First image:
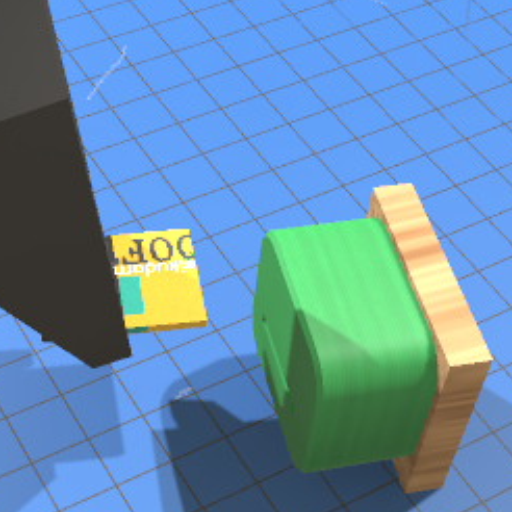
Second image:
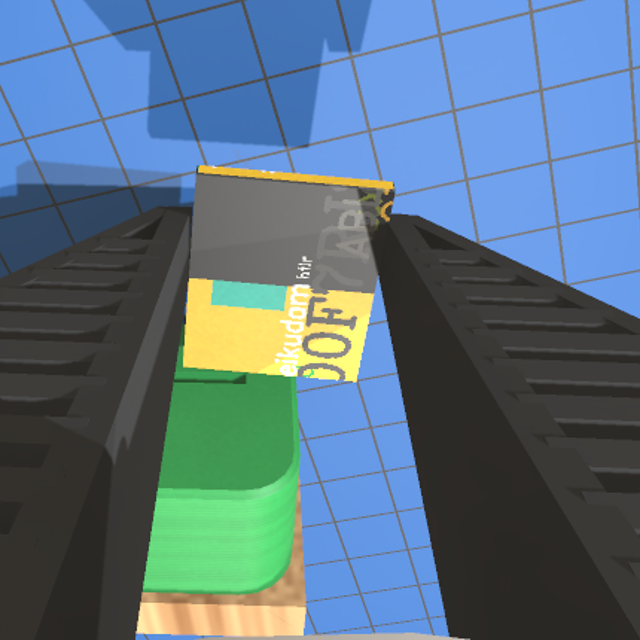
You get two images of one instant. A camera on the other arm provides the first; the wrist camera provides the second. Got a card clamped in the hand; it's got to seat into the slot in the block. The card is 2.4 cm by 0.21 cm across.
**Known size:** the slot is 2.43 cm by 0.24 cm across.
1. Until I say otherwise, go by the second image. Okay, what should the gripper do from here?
Tilt the card's back end 3° left, pivoting on its leading end. Shift the card 14.7 mm left and 12.5 mm away from the camera. Then slide it straight in.
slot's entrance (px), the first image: [277, 362]
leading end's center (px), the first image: [197, 276]
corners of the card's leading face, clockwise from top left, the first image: [188, 228], [207, 320], [206, 326], [188, 235]
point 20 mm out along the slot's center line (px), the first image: [181, 376]
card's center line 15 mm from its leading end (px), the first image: [122, 283]
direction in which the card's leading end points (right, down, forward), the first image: [0.99, -0.10, 0.13]
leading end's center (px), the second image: [269, 369]
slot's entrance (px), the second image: [169, 376]
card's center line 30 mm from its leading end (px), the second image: [293, 190]
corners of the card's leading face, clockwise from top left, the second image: [183, 357], [354, 371], [355, 382], [182, 367]
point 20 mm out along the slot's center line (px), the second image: [166, 277]
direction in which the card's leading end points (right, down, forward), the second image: [-0.07, 0.83, 0.56]
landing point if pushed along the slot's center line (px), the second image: [265, 438]
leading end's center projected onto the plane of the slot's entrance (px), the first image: [265, 267]
